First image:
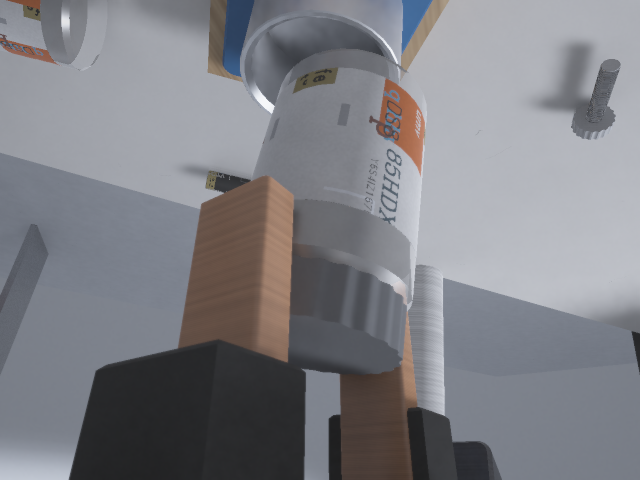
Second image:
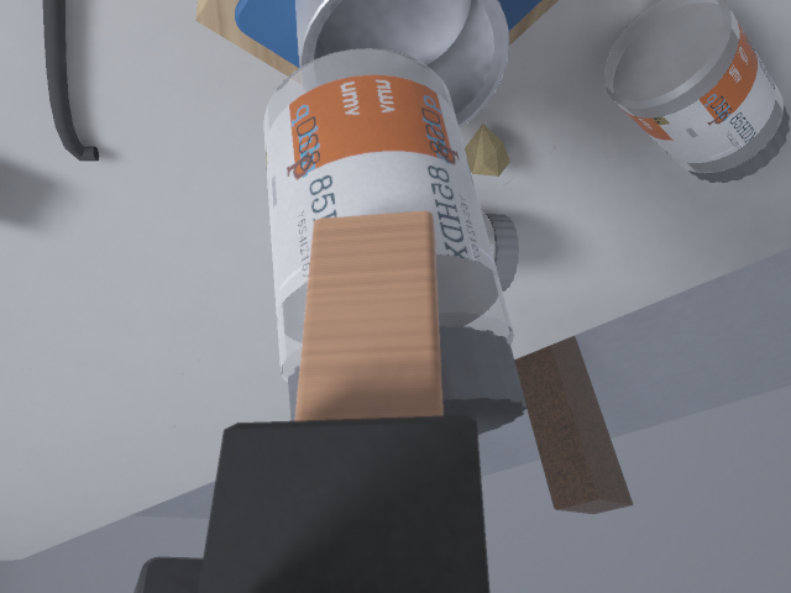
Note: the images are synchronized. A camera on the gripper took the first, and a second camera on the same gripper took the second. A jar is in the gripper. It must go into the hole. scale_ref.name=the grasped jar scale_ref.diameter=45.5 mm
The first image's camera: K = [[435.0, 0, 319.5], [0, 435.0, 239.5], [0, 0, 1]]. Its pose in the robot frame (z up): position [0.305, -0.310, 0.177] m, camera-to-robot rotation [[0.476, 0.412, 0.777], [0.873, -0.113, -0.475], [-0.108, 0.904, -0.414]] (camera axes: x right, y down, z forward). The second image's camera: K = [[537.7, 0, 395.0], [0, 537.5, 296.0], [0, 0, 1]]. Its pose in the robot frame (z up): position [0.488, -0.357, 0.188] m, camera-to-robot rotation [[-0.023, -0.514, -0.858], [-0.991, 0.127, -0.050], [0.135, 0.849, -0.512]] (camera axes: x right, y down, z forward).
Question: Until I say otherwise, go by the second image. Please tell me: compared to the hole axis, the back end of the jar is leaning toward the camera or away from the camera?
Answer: Away
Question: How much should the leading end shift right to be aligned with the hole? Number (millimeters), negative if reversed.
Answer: 14.0
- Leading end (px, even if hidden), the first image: (351, 109)
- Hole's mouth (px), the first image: (319, 82)
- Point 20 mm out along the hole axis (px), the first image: (312, 128)
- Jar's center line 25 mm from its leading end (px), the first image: (339, 172)
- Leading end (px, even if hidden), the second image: (359, 121)
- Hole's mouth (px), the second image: (405, 70)
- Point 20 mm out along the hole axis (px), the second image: (417, 122)
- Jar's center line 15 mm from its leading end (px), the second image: (367, 170)
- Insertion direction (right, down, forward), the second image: [-0.13, -0.85, 0.51]
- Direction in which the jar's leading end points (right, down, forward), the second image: [-0.15, -0.90, 0.42]
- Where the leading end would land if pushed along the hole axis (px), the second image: (352, 77)
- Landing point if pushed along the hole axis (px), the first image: (355, 69)
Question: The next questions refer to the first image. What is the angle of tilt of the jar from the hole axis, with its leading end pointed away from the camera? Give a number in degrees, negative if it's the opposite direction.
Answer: 5
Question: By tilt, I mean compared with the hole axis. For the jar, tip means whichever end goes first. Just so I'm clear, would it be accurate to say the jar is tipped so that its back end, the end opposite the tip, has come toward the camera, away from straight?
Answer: Yes
